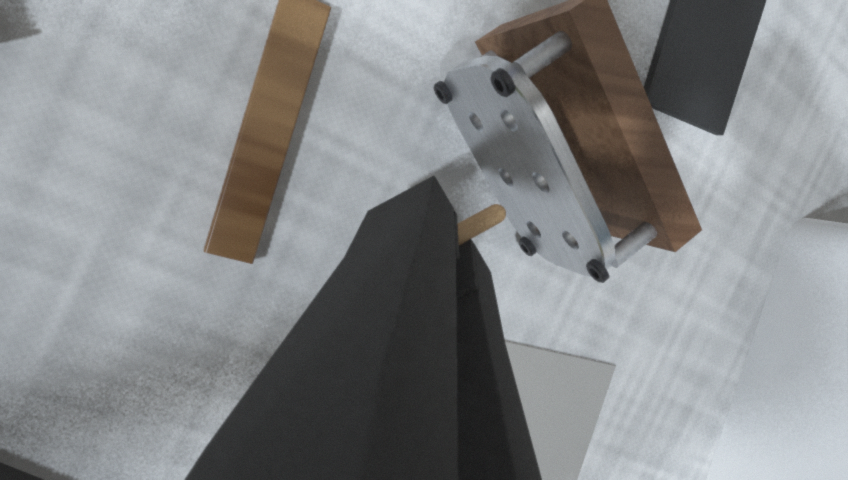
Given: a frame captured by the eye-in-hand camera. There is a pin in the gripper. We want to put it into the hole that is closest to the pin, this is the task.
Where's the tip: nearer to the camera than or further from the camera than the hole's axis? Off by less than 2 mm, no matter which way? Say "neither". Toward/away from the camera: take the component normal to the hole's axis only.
neither
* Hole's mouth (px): (540, 182)
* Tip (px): (504, 209)
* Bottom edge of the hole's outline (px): (548, 192)
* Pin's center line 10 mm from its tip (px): (470, 227)
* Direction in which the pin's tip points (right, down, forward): [0.85, -0.46, 0.25]
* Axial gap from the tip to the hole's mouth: 12.1 mm
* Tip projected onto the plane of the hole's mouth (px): (540, 182)
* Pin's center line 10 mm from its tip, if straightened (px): (473, 232)
